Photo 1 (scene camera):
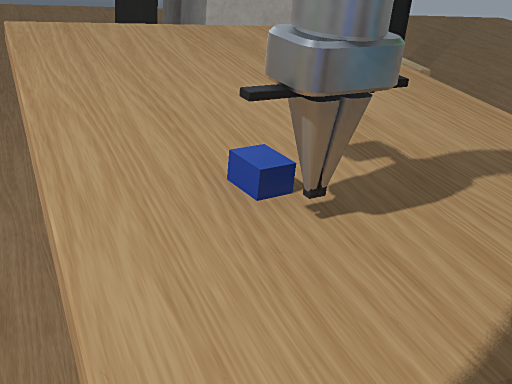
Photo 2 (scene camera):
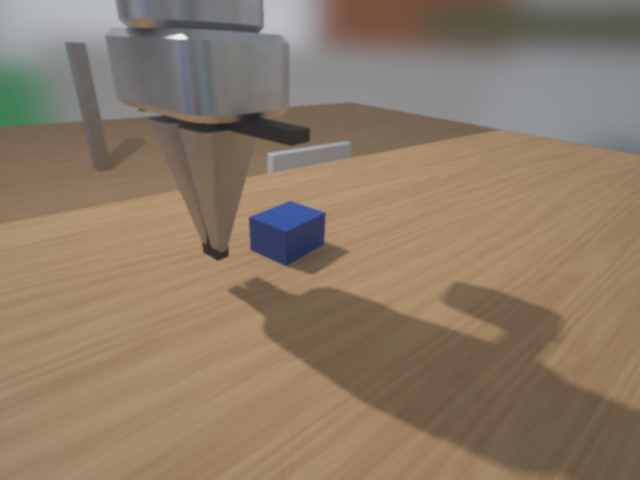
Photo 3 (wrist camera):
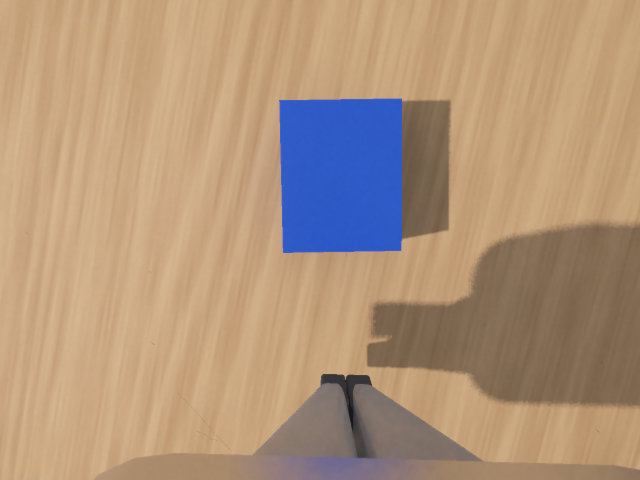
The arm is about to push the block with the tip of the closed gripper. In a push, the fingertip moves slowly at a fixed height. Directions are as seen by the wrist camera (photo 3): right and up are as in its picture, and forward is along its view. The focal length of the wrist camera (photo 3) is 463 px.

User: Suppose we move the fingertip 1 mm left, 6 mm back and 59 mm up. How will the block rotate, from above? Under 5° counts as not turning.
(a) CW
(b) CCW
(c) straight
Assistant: c

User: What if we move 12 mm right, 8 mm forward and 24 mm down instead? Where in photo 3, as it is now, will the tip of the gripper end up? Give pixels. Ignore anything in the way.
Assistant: [382, 454]

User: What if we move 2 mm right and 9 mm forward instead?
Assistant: [350, 378]
